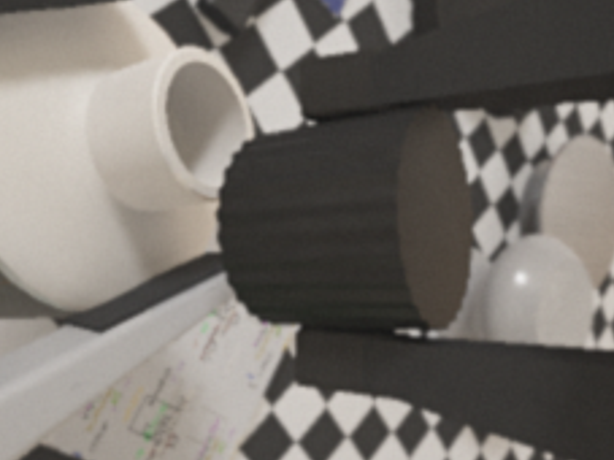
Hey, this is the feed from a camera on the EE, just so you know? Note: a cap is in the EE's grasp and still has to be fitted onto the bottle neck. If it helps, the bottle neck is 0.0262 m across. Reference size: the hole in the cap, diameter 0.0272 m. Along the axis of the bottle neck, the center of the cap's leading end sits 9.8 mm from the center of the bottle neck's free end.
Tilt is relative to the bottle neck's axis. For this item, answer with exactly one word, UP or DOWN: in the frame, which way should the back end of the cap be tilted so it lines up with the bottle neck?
UP

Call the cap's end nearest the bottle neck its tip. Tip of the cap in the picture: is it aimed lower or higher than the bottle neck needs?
higher

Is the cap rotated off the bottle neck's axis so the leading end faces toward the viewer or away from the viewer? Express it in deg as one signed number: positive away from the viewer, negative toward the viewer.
0

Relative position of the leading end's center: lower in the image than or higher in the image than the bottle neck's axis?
lower
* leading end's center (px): (276, 229)
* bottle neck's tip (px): (210, 124)
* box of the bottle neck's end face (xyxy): [157, 49, 253, 197]
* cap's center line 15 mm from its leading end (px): (357, 224)
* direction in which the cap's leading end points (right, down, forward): [-0.84, 0.03, 0.55]
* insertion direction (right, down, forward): [-0.83, 0.07, 0.56]
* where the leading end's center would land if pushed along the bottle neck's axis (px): (230, 235)
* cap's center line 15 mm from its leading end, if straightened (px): (357, 220)
